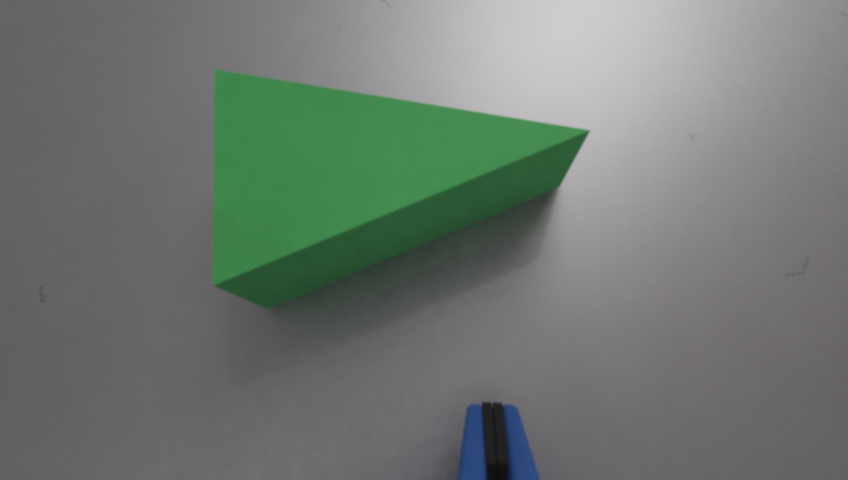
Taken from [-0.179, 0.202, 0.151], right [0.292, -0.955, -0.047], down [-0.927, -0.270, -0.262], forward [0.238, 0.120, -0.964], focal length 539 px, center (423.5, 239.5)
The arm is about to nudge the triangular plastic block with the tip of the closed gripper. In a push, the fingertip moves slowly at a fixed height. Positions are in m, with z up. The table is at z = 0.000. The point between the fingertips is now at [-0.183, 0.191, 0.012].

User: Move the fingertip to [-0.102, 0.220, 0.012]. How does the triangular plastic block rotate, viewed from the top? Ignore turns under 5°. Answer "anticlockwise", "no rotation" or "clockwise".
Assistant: anticlockwise
